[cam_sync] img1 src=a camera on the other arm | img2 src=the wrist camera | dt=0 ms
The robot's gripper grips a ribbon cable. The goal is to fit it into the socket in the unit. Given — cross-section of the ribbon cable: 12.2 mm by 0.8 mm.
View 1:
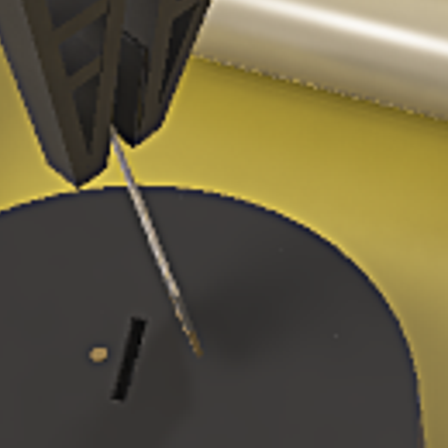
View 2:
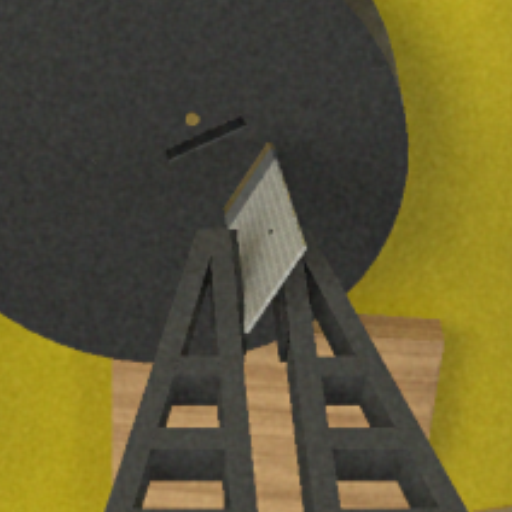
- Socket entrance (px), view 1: [129, 358]
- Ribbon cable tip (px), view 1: [188, 329]
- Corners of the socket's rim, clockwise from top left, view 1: [134, 317], [146, 318], [125, 399], [112, 398]
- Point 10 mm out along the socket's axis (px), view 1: [115, 309]
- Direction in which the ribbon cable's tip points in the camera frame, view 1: [0.14, 0.68, 0.72]
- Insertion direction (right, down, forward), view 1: [-0.03, 0.52, 0.86]
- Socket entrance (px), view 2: [205, 139]
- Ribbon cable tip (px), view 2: [248, 176]
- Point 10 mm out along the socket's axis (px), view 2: [201, 173]
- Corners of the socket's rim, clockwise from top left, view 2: [164, 152], [241, 117], [246, 125], [169, 160]
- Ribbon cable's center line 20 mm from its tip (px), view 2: [258, 218]
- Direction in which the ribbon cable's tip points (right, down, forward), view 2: [0.04, -0.25, 0.97]
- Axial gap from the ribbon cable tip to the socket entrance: 2 mm
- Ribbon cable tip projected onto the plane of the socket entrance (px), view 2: [248, 167]
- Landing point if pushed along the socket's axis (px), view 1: [191, 341]
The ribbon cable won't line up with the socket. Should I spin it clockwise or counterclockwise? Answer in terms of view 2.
Spin it 29° clockwise.
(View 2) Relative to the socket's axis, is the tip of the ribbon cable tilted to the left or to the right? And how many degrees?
Left, 4 degrees
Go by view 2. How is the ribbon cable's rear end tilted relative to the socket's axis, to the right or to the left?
Right
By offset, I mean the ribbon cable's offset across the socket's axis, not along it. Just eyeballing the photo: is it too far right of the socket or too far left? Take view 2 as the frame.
It's too far right.
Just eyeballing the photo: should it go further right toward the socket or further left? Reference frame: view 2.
It should go further left.
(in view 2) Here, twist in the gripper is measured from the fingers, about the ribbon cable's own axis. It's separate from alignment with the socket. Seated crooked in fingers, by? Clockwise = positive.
+31°
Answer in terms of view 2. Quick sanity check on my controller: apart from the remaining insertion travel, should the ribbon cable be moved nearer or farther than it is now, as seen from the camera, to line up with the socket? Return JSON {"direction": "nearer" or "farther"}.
{"direction": "nearer"}
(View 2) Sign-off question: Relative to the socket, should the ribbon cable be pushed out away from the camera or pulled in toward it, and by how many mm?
In toward the camera, 4 mm
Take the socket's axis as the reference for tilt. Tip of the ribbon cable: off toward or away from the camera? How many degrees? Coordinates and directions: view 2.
Away, 15°
